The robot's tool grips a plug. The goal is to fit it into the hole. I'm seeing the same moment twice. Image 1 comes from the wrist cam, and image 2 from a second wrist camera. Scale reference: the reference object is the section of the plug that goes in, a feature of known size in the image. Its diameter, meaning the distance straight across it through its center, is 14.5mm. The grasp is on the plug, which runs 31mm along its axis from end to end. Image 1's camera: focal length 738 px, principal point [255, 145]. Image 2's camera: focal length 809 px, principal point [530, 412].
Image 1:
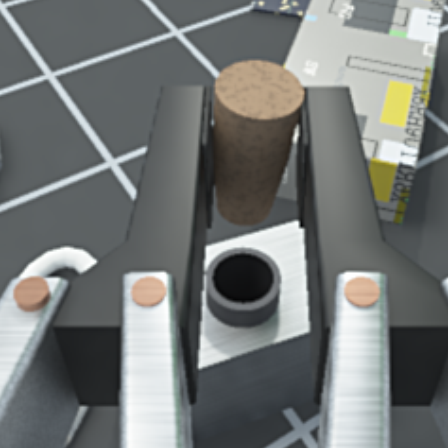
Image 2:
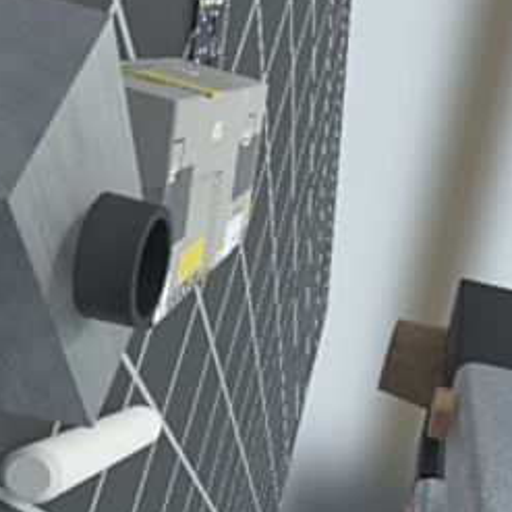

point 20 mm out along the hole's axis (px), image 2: [289, 300]
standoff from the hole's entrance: 36 mm

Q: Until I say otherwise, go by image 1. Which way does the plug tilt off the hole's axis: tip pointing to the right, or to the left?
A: left

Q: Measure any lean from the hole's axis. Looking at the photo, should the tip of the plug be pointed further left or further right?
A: It should be pointed further right.
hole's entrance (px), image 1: [243, 277]
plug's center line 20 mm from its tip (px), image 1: [253, 132]
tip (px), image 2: [388, 354]
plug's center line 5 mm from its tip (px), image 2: [420, 363]
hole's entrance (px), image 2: [153, 268]
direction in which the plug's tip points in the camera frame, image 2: [-0.93, -0.27, -0.24]
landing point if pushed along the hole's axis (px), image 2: [133, 295]
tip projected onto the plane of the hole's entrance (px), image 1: [241, 306]

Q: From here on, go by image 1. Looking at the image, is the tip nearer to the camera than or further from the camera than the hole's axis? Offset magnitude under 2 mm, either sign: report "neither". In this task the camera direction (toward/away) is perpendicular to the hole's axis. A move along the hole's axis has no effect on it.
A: nearer
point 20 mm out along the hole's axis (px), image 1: [244, 224]
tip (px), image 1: [243, 204]
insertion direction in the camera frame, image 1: [-0.03, 0.72, 0.69]

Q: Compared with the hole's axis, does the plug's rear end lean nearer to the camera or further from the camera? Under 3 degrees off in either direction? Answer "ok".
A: ok

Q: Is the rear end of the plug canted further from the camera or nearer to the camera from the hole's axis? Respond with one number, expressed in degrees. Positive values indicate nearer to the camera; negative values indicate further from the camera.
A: 0.6

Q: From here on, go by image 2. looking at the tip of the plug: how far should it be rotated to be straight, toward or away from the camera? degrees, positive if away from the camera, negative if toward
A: +1.8°

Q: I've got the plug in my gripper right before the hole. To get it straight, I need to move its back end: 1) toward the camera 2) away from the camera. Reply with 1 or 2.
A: 1

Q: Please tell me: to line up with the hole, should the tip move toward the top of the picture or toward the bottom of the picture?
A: up

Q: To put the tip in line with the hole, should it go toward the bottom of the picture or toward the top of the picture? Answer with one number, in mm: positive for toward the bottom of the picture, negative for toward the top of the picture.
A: -4
